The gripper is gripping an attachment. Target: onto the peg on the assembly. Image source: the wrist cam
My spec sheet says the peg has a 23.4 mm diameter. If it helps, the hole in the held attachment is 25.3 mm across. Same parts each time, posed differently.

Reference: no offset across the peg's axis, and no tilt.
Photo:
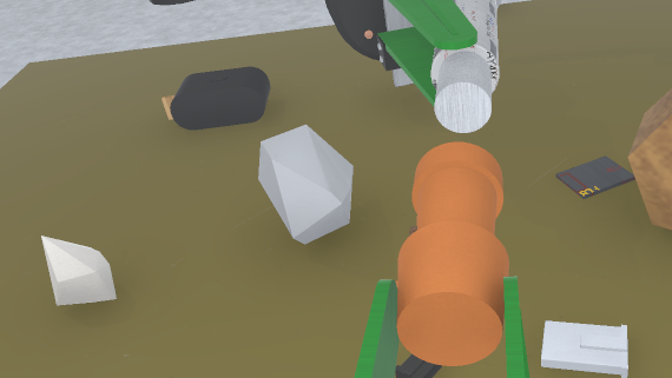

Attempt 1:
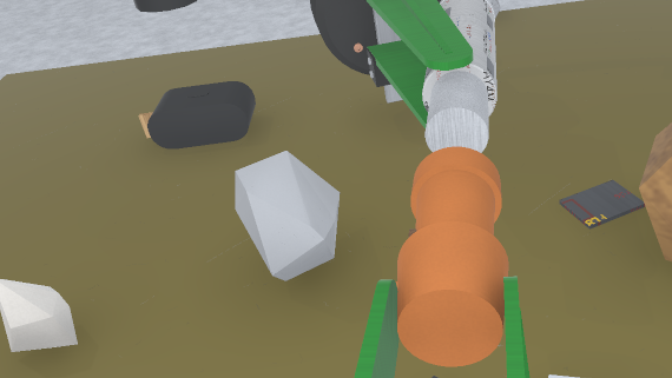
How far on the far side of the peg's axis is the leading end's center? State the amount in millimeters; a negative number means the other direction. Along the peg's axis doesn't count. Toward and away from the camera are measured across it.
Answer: 5.5
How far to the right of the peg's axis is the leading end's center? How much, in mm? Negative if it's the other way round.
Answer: 1.2
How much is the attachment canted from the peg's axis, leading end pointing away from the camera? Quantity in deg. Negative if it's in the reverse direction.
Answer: 2
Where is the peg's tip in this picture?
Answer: (456, 135)
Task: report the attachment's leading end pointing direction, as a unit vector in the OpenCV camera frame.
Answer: [0.03, -0.52, 0.86]

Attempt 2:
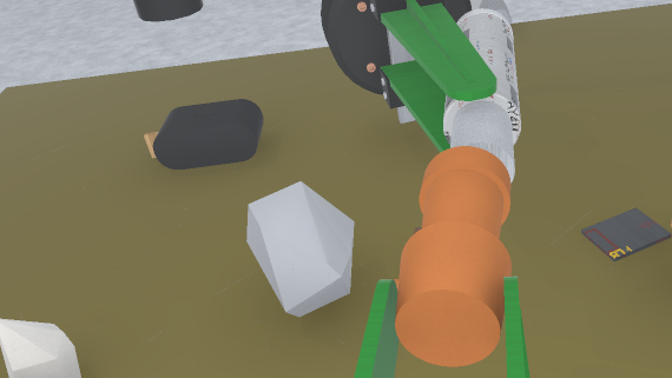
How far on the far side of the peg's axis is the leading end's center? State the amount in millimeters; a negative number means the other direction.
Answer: 0.2
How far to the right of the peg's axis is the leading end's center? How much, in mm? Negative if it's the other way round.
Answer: -4.9
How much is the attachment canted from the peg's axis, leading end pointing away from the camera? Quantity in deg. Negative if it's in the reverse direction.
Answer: 2
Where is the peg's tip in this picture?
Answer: (481, 171)
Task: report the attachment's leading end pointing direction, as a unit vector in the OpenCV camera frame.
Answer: [0.09, -0.52, 0.85]

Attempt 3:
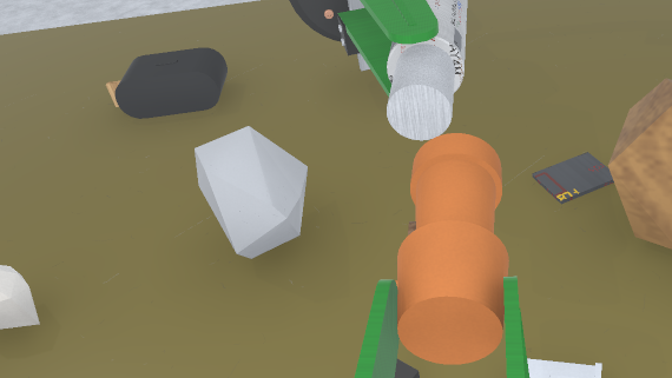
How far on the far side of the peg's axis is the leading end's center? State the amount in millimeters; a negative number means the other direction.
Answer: 7.3
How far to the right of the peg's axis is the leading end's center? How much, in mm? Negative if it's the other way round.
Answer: 14.9
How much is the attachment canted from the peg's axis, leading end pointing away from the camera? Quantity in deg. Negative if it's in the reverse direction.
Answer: 0
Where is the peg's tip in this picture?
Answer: (419, 113)
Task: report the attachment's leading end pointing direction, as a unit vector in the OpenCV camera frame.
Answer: [0.03, -0.60, 0.80]

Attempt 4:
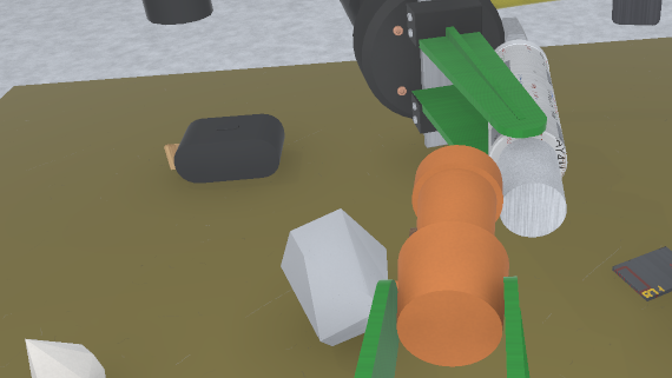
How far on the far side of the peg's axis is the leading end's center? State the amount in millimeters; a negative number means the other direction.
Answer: -12.7
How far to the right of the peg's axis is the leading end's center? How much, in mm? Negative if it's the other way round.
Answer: -25.4
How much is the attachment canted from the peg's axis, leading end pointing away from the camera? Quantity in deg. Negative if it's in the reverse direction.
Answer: 0
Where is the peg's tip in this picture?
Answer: (532, 210)
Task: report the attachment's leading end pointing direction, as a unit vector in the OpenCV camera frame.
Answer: [0.04, -0.53, 0.85]

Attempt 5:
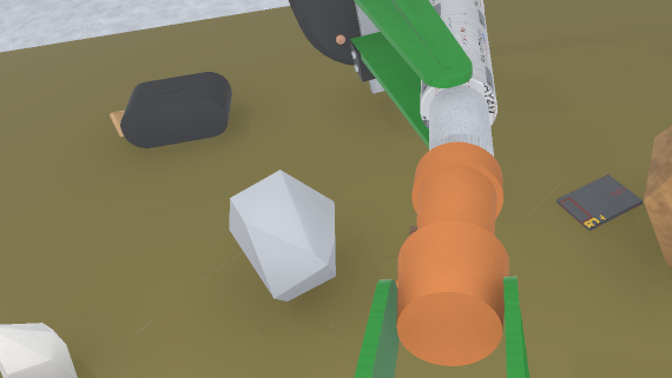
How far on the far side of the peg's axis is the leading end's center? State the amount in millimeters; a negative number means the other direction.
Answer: -1.9
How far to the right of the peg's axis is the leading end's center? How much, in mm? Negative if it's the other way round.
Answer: -1.4
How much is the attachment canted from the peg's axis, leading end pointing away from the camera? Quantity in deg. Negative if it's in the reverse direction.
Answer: 6
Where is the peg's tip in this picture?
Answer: (461, 160)
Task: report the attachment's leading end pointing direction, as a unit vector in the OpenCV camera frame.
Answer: [0.04, -0.55, 0.84]

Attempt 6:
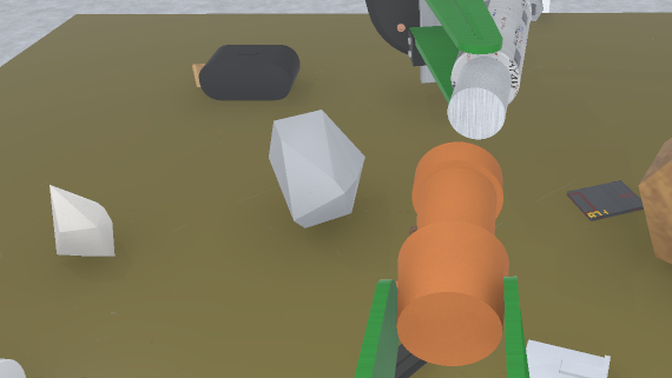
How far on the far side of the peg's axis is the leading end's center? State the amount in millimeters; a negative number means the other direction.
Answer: 0.0
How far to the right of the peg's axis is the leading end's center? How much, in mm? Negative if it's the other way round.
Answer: 0.0
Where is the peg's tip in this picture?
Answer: (476, 114)
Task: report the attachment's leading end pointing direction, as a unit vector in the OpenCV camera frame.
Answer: [0.04, -0.55, 0.84]

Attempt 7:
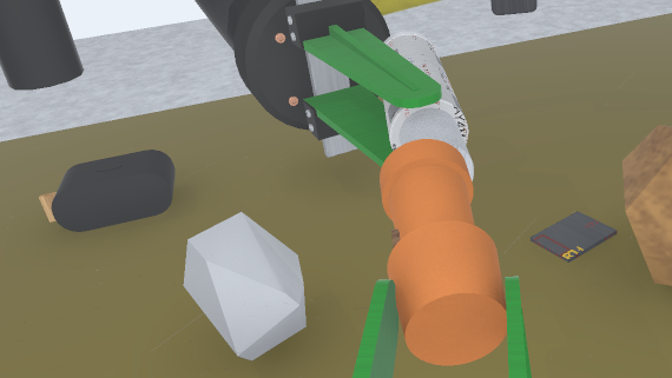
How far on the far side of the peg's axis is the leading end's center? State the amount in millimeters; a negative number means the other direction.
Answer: -2.0
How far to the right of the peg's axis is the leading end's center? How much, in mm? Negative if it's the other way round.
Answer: -5.7
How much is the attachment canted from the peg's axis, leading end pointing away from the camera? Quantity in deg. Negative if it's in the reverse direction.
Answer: -7
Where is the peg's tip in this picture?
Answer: (440, 173)
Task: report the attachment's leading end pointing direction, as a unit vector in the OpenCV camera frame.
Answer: [-0.16, -0.56, 0.81]
